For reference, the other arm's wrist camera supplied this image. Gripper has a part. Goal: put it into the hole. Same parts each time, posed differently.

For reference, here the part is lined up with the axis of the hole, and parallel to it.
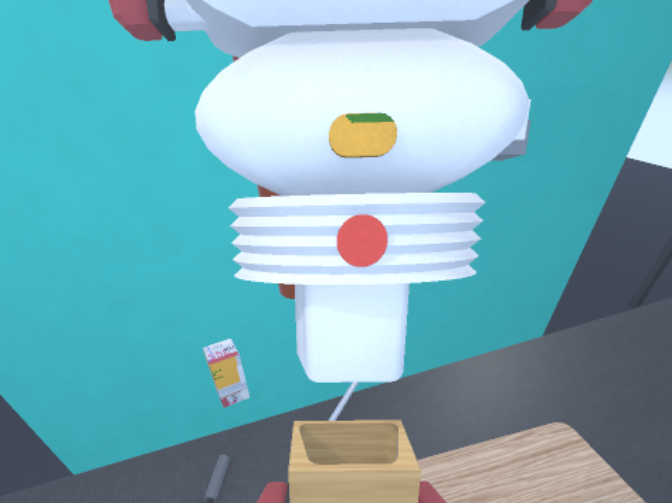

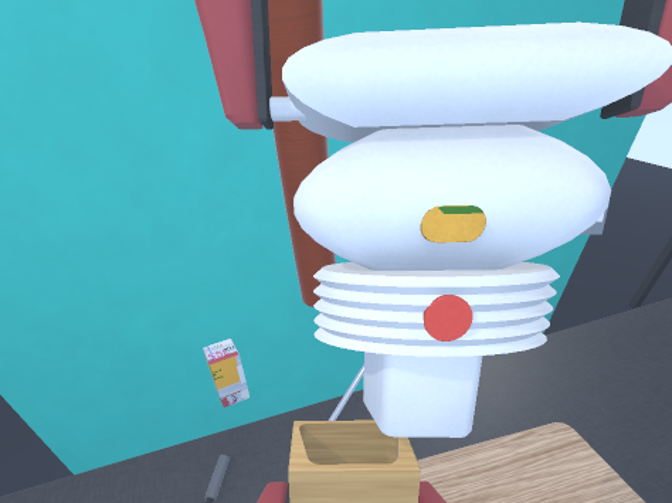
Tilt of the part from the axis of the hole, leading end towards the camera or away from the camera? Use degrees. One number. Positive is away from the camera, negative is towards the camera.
0
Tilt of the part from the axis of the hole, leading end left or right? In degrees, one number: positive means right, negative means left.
0
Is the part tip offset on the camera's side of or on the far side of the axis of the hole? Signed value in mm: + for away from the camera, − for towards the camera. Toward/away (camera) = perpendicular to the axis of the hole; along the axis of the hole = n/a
3.6
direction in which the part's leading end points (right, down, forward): [0.02, 0.94, 0.33]

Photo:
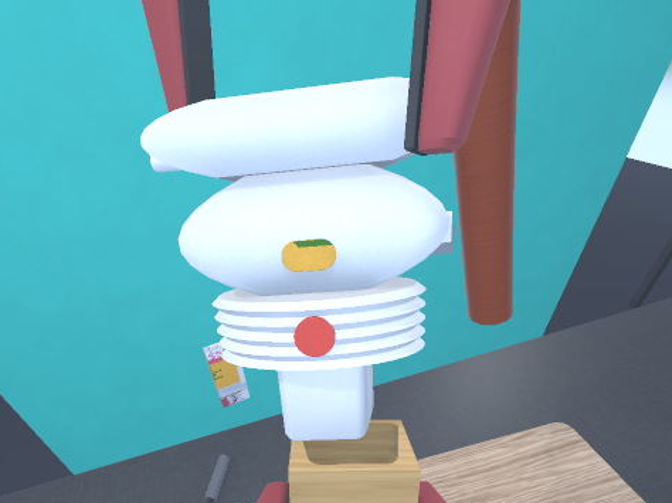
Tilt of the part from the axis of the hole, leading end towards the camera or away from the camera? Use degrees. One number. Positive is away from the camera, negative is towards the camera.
1
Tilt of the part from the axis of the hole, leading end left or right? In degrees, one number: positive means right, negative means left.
4
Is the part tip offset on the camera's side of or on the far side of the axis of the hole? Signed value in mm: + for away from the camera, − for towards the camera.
7.2
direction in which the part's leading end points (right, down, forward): [0.09, 0.94, 0.34]

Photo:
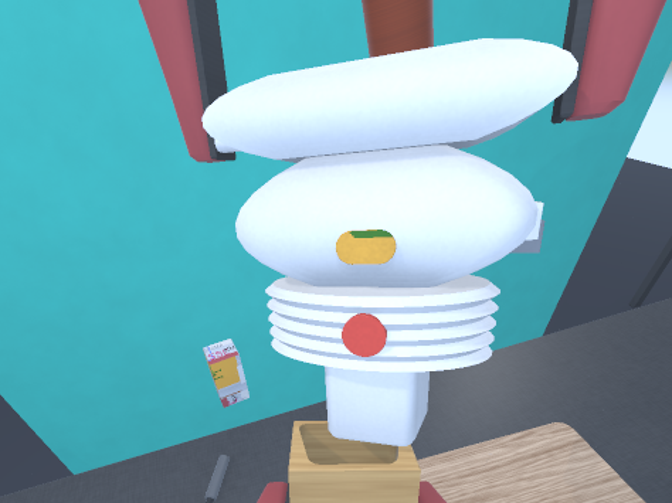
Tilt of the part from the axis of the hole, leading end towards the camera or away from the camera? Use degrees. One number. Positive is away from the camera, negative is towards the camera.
3
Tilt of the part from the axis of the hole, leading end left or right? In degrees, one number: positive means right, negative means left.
2
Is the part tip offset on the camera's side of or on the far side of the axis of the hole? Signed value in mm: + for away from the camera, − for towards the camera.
4.1
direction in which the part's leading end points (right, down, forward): [0.06, 0.93, 0.37]

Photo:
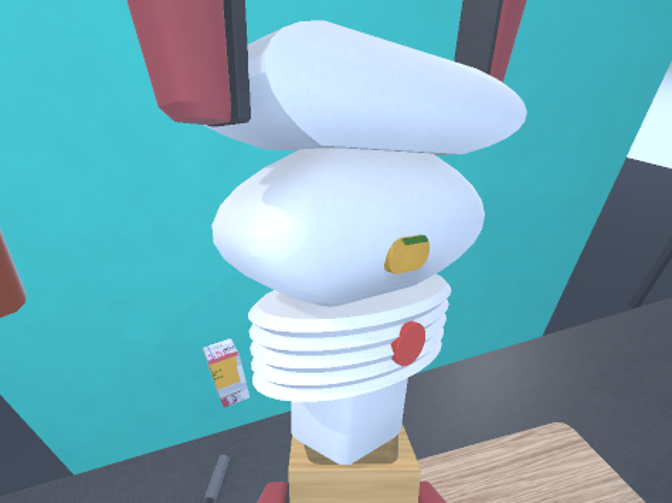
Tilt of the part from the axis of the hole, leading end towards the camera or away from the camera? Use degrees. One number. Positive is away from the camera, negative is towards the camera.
5
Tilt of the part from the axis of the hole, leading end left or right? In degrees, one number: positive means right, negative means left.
-2
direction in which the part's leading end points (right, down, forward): [-0.01, 0.91, 0.42]

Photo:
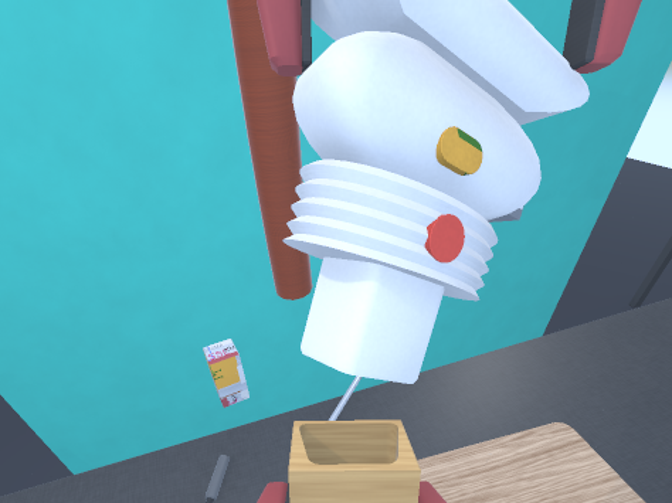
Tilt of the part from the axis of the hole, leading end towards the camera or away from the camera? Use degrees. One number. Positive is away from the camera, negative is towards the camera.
-15
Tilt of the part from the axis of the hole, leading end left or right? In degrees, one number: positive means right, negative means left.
-14
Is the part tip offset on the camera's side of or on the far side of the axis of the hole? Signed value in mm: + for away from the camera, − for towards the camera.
-2.0
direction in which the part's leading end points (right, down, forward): [-0.25, 0.96, 0.11]

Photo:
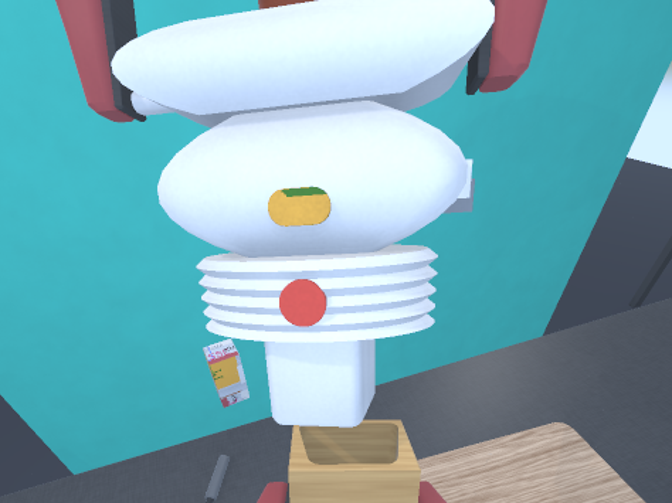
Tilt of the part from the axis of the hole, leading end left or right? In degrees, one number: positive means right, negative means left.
2
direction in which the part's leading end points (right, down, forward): [0.06, 0.94, 0.33]

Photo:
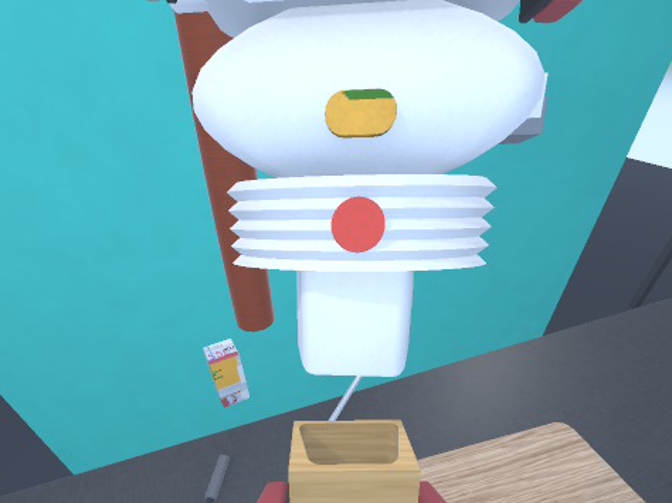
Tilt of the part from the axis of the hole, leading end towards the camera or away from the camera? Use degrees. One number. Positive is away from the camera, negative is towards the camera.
-1
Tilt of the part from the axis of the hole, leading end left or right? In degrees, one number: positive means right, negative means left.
0
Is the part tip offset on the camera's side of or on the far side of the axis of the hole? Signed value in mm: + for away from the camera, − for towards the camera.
-2.5
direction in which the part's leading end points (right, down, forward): [0.01, 0.95, 0.33]
